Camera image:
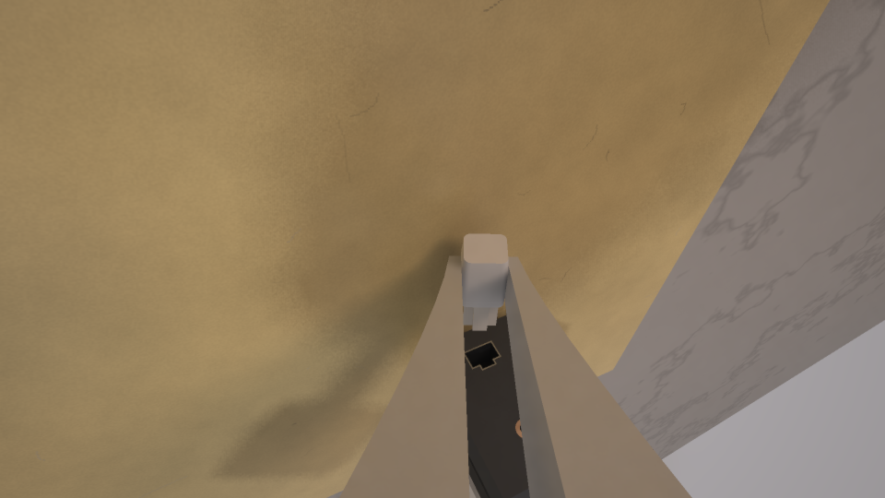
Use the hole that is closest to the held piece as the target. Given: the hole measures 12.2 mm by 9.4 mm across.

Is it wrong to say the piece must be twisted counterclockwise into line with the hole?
No
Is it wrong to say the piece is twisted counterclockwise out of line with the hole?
Yes
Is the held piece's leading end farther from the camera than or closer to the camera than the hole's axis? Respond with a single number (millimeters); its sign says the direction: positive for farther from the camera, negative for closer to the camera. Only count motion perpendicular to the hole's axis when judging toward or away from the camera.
-4.0
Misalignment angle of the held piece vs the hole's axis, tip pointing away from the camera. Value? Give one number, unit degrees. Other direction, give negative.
0.0
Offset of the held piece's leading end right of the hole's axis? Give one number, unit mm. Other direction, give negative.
-2.6
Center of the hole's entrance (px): (482, 354)
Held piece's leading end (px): (479, 317)
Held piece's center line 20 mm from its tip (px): (482, 283)
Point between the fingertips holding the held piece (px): (482, 271)
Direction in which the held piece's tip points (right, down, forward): [0.00, 0.66, 0.75]
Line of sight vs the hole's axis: 30.1°
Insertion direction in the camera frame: [0.00, 0.66, 0.75]
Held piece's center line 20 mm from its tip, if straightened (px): (482, 283)
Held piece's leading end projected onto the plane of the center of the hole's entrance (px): (474, 362)
